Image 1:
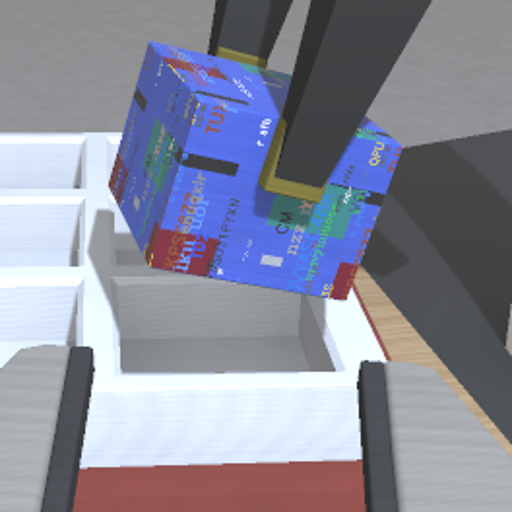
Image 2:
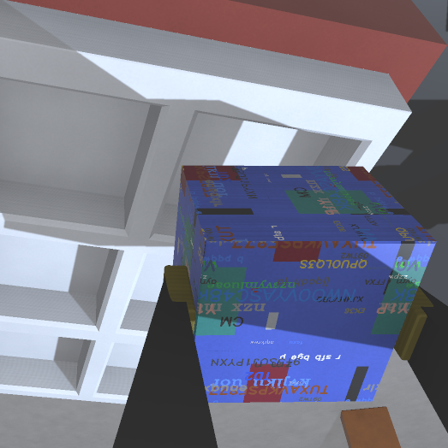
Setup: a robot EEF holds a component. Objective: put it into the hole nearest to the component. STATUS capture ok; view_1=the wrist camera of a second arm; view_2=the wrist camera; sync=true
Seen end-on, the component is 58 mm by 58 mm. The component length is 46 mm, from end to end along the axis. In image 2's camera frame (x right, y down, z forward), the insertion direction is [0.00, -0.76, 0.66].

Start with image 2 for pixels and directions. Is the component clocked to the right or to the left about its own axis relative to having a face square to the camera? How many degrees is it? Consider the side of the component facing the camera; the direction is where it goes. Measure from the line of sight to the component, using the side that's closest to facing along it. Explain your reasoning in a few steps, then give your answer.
Across its leading end, its midline runs from (174, 242) to (340, 242)
Square to the camera, that would run from (181, 275) to (339, 206)
So it's rolled about 29° to the right
=> Right, 29°
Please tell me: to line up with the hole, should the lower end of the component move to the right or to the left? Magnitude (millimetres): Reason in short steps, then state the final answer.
Leading end at (257, 242), hole at (250, 194)
Gap along the axis ≈ 24.6 mm
Pushed straight in, it lands at (246, 194)
Its miss has a component of 3.7 px to the left
Scale that way ≈ 2.74 px/mm
Offset = 3.7 / 2.74 = 1.4 mm
=> Right, 1.4 mm
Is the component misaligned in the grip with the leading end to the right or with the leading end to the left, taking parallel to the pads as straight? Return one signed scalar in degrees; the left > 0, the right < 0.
2
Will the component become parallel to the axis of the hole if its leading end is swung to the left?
No
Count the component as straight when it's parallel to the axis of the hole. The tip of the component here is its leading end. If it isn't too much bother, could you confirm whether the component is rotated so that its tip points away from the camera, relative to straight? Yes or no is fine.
Yes
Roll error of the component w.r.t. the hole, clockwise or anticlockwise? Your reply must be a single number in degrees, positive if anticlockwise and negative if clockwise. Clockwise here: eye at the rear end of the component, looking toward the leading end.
10
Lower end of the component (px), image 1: (220, 241)
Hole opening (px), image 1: (219, 320)
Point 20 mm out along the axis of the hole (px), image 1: (221, 258)
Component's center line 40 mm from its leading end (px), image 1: (262, 112)
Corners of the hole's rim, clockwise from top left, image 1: (117, 279), (301, 276), (337, 367), (121, 372)
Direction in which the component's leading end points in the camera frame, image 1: [-0.28, 0.91, 0.32]
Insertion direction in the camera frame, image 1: [-0.02, 0.93, 0.38]
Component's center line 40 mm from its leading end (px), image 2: (291, 316)
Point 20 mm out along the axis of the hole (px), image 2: (259, 233)
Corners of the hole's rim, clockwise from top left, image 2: (198, 116), (364, 144), (290, 255), (154, 237)
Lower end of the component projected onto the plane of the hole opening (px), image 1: (218, 317)
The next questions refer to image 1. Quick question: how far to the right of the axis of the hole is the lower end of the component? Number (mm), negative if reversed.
-0.3
